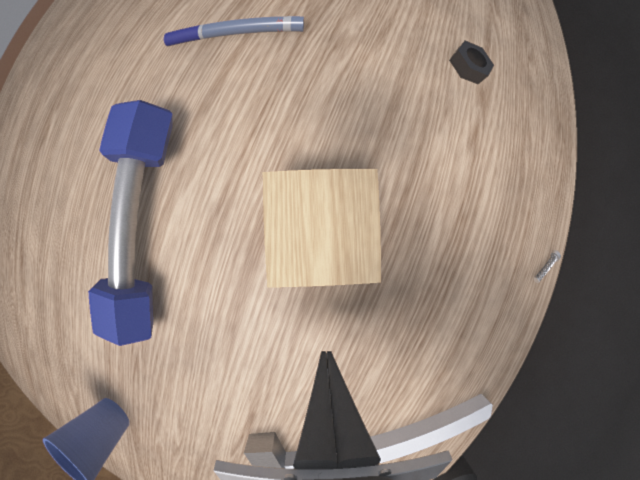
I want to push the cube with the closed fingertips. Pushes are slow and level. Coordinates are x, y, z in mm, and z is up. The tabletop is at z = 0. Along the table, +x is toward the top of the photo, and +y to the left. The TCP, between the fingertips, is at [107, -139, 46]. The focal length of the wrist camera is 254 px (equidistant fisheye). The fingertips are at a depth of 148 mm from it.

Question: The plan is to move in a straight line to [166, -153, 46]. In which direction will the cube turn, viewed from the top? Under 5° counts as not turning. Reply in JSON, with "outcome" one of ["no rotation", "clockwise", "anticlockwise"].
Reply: {"outcome": "anticlockwise"}

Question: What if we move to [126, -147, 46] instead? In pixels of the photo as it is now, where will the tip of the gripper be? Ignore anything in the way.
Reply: [339, 328]
